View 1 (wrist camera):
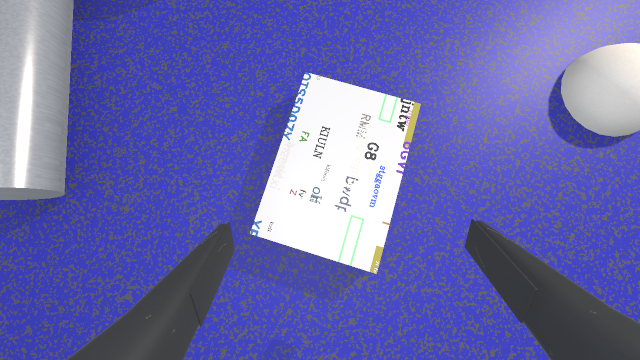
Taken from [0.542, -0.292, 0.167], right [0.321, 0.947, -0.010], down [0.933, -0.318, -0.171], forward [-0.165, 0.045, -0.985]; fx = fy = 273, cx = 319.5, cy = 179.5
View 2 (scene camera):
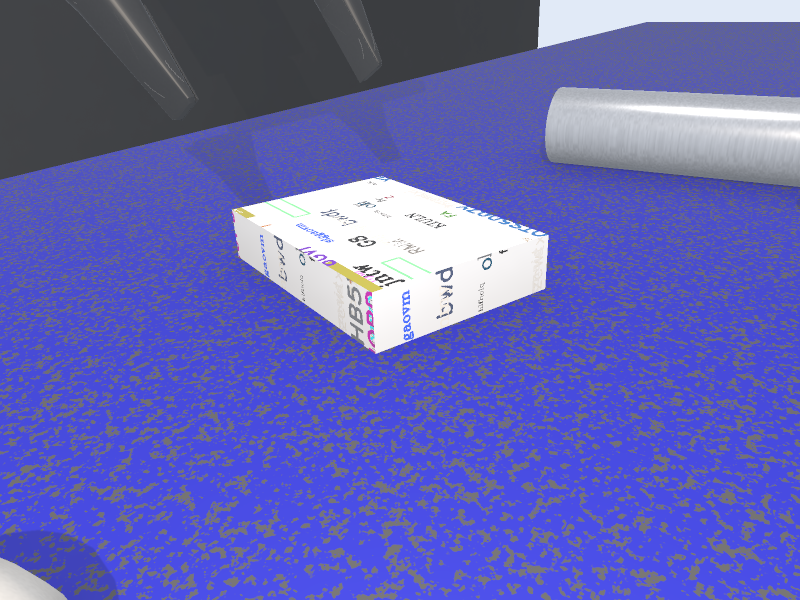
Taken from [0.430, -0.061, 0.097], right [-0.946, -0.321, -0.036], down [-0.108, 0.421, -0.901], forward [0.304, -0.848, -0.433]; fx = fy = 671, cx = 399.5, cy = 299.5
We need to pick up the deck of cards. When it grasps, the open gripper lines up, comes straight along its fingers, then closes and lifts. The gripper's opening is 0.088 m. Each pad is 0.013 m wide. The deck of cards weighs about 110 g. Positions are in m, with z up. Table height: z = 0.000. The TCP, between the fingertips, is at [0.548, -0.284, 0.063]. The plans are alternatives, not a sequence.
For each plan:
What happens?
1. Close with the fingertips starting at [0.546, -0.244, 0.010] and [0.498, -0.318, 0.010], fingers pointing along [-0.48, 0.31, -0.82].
It's held firmly, and lifts cleanly.
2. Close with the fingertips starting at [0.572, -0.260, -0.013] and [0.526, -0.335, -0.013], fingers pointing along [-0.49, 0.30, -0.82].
A finger hits the table on the way in.
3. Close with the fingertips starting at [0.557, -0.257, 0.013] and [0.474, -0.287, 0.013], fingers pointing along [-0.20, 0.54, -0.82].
A finger hits the deck of cards on the way in.
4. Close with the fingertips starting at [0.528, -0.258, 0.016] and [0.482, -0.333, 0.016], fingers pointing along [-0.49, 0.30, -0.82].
A finger hits the deck of cards on the way in.
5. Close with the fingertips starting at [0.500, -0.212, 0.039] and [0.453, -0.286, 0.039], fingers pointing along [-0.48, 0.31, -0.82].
The fingers miss it, and close on air.
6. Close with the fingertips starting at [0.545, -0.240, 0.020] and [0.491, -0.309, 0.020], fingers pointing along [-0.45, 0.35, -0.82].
It's held firmly, and lifts cleanly.
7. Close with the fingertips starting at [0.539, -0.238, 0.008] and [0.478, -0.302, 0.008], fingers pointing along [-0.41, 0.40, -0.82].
It's held firmly, and lifts cleanly.
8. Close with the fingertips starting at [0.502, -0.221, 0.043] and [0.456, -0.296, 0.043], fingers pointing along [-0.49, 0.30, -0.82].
The fingers miss it, and close on air.
